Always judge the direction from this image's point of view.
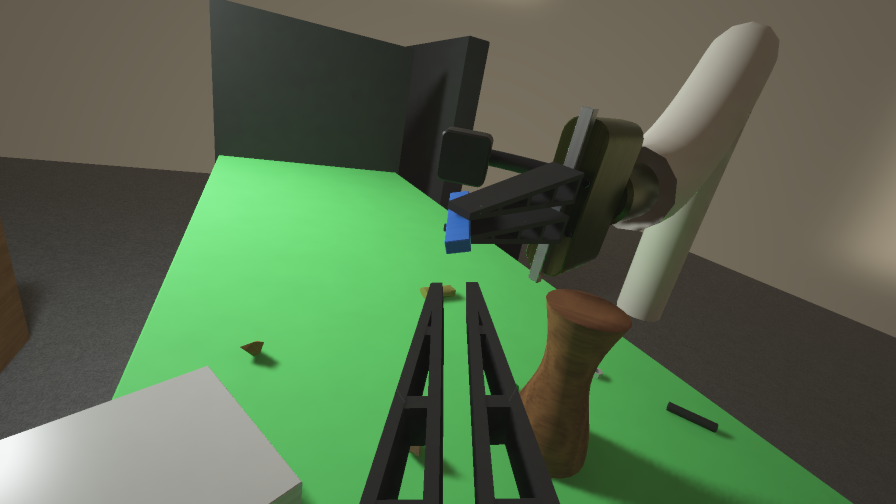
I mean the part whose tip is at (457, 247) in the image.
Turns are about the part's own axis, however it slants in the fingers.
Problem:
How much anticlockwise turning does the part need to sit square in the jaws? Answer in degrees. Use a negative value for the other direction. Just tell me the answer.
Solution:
-18.5

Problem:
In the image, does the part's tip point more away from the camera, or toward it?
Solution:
toward

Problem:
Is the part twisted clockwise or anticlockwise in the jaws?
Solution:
anticlockwise
